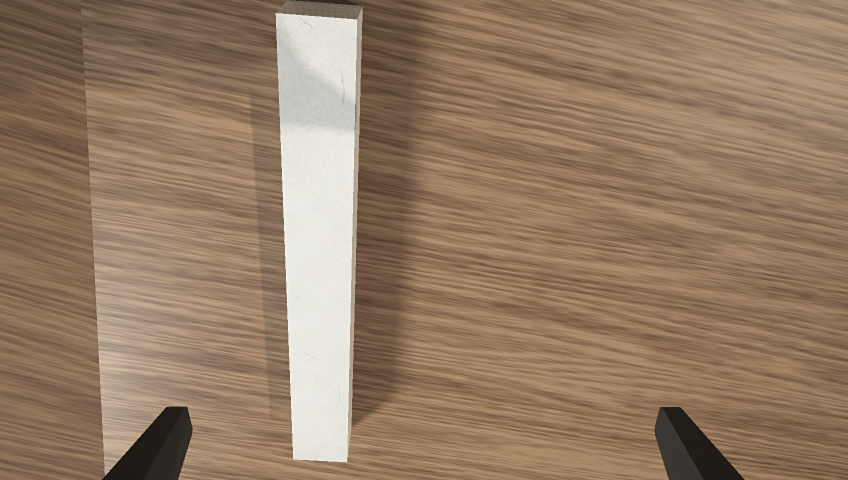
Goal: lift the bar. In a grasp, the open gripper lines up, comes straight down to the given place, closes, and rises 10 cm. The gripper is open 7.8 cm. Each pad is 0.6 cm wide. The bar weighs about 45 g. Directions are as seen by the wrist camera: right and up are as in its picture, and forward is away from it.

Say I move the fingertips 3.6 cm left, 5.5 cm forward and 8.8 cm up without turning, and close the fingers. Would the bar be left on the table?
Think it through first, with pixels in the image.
Open fingertips: (124, 6) and (435, 6)
Their height above the table: 0.8 cm
Way in: clear.
The fingers overlap it by 0.8 cm from their tips.
Width at the pads: 1.8 cm
Once gripped, the pads press on it head-on.
Weight: about 45 g
Center of mass: (322, 269), 7.8 cm horizontally from the middle of where it's gripped
The pads can hold that.
Answer: No

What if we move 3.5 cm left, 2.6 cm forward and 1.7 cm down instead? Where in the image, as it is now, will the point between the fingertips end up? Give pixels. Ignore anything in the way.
(255, 463)

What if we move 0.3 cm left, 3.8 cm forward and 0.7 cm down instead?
(408, 404)

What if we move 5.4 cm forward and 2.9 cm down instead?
(423, 474)

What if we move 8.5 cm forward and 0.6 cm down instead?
(423, 360)

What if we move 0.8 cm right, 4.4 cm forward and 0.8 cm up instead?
(457, 331)

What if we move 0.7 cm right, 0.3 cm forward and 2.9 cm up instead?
(464, 245)
